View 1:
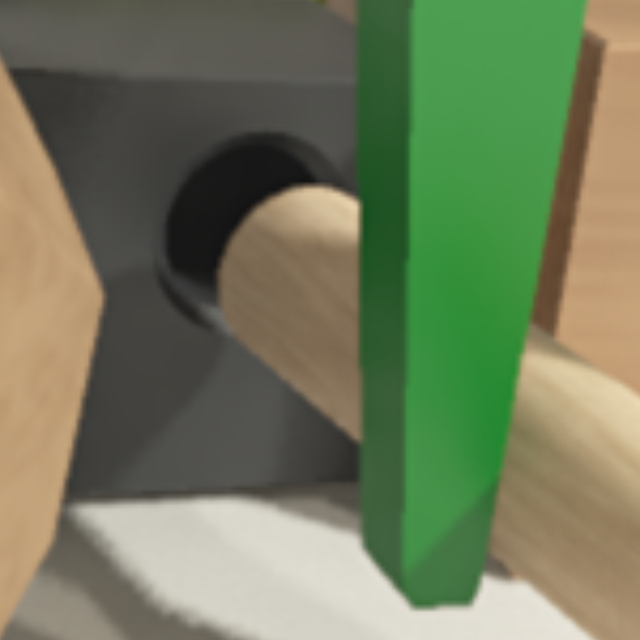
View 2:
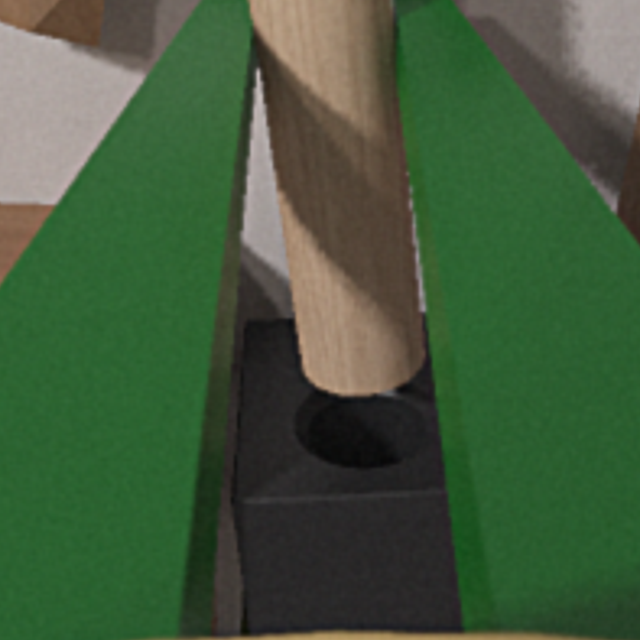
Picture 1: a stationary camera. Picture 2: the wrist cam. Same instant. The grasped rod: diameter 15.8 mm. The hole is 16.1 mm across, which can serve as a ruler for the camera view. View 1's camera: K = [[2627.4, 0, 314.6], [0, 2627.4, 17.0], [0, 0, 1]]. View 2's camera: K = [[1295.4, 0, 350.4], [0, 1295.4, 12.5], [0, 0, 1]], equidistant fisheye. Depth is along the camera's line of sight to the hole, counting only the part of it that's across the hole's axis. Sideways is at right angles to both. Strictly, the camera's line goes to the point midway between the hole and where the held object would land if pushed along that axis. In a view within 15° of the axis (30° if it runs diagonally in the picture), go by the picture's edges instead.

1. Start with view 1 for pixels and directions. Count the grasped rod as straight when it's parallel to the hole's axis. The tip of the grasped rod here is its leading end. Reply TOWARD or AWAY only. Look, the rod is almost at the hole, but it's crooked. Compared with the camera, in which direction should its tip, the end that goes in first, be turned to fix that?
AWAY
